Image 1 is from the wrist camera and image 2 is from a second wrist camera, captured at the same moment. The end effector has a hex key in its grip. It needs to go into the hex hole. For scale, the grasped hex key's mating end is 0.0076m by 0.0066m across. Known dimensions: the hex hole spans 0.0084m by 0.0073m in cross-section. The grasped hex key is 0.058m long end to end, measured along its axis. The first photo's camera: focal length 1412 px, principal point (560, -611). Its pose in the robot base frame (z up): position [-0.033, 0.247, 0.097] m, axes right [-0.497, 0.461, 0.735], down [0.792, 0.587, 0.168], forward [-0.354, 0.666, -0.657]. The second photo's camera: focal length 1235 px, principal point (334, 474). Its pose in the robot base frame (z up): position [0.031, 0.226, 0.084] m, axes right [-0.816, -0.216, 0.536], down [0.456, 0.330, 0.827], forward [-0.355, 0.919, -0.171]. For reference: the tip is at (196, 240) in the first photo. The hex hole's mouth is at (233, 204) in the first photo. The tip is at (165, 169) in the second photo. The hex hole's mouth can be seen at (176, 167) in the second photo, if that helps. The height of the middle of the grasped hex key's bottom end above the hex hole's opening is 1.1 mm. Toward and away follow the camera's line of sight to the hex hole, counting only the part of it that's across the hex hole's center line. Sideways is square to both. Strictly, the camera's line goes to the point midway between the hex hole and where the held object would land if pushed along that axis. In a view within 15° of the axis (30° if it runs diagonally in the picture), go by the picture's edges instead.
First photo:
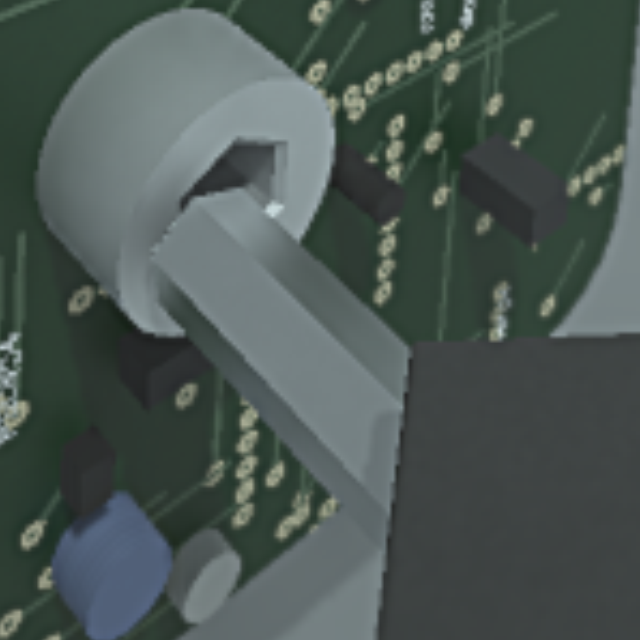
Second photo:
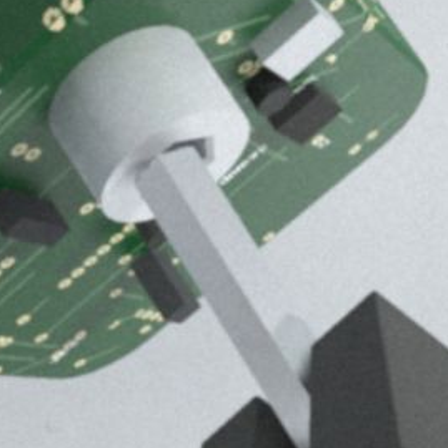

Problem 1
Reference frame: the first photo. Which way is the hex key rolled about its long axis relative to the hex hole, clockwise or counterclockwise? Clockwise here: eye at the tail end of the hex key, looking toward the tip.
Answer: Counterclockwise
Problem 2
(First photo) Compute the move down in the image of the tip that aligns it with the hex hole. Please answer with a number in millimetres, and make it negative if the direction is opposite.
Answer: -2.8
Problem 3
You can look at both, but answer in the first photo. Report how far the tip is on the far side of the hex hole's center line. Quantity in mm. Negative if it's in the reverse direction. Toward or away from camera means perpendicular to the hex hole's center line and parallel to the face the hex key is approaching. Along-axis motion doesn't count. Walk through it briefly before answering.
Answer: The first photo: tip at (196, 240), hex hole at (233, 204)
The second photo: tip at (165, 169), hex hole at (176, 167)
Let g be the gap along the axis, d the offset away from the first photo's camera, and s the offset downward in the first photo
s ≈ 2.8 mm
In the first photo it looks -0.5 mm out along the axis: 0.79 g + 0.62 d - 0.01 s = -0.5
In the second photo it looks -0.9 mm across the axis (right is positive): -0.61 d - 0.79 s = -0.9
Solving: g = 1.1 mm, d = -2.2 mm
Final answer: -2.2
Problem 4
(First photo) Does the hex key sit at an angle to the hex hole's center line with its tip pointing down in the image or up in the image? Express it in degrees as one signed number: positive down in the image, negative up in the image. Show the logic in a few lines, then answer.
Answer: Tip at (196, 240)
10 mm back along its center line: (293, 339)
If it were straight, that would be at (293, 336)
The difference has a component of 2.3 px down in the image
At about 20.38 px/mm, that's 2.3 / 20.38 = 0.1 mm
Its tail end leans asin(0.1 / 10) = 1° that way, so its tip points up in the image
Final answer: -1
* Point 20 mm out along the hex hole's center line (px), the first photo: (442, 400)
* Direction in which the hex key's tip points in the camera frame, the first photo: [-0.73, -0.19, 0.65]
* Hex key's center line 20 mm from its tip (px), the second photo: (274, 341)
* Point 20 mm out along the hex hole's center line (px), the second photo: (285, 332)
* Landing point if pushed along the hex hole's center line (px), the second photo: (159, 159)
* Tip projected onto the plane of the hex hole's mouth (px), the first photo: (186, 230)
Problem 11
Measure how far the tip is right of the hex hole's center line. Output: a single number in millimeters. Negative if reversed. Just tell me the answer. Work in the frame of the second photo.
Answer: -1.0
